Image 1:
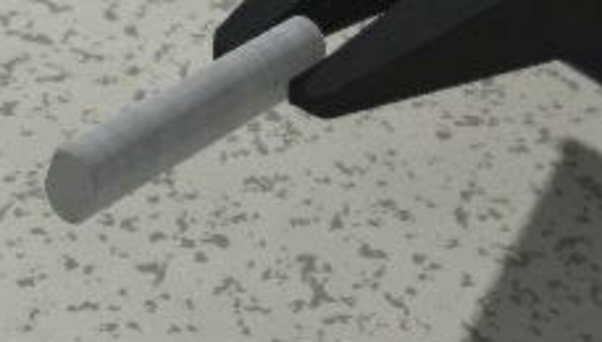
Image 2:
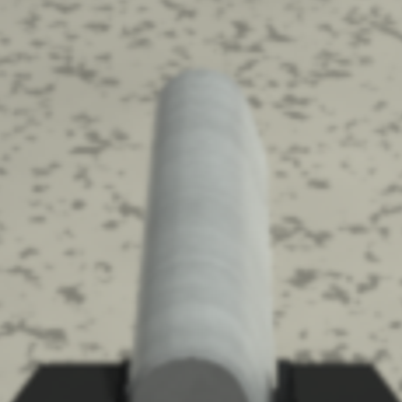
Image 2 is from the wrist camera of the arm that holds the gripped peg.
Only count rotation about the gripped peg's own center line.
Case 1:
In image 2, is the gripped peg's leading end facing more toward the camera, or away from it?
away

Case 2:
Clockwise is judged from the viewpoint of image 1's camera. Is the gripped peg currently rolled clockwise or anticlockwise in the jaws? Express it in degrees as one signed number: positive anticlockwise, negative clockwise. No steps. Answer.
-18
